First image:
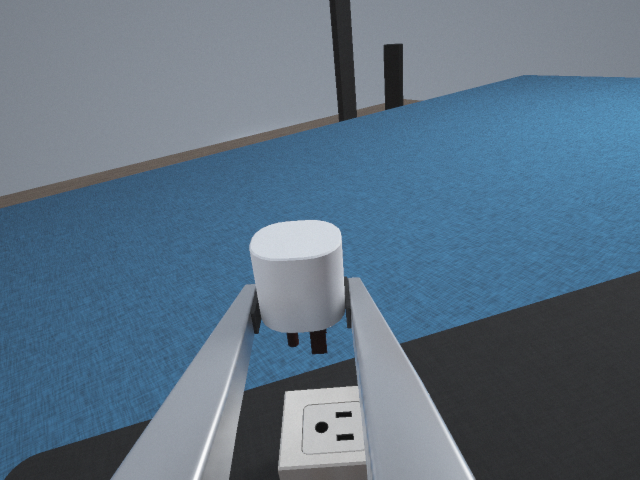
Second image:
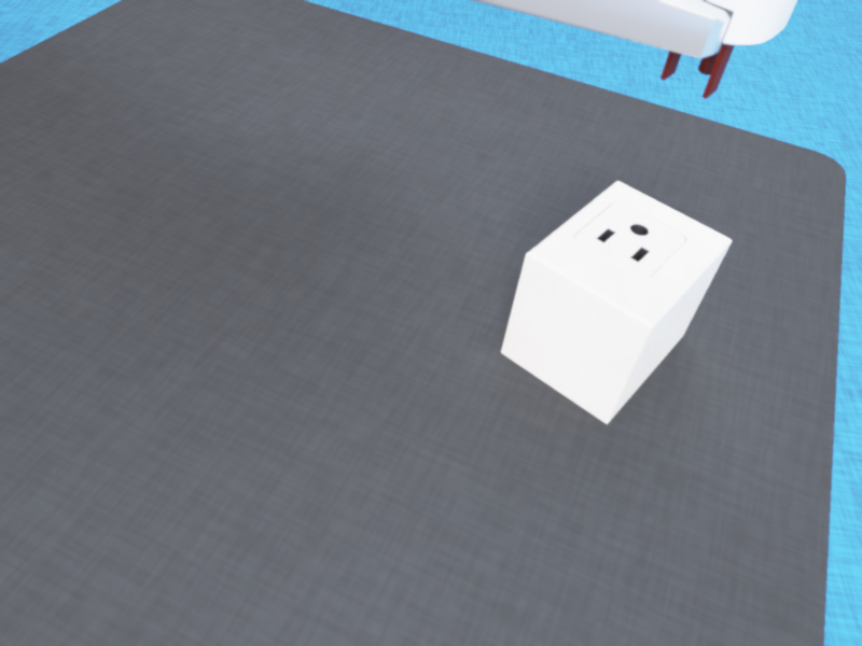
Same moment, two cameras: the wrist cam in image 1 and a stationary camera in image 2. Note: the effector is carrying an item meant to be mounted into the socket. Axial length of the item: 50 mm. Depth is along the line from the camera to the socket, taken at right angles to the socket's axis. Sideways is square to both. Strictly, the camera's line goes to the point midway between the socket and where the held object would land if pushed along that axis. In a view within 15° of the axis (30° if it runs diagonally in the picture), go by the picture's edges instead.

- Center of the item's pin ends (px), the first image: (307, 343)
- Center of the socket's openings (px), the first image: (333, 426)
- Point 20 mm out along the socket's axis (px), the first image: (329, 396)
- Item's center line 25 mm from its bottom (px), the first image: (302, 294)
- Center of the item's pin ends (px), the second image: (696, 79)
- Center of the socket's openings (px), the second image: (630, 237)
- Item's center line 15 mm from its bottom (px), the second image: (715, 27)
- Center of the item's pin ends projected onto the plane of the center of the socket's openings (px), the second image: (638, 228)
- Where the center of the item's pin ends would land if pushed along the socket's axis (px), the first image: (320, 428)
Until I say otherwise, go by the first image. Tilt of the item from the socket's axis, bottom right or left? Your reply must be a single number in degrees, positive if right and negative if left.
-2
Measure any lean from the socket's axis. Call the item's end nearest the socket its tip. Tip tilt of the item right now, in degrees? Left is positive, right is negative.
+2°
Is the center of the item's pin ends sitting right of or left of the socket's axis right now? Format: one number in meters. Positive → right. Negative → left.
-0.0065
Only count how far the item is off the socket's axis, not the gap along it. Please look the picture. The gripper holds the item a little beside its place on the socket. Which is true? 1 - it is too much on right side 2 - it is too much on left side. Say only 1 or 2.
2
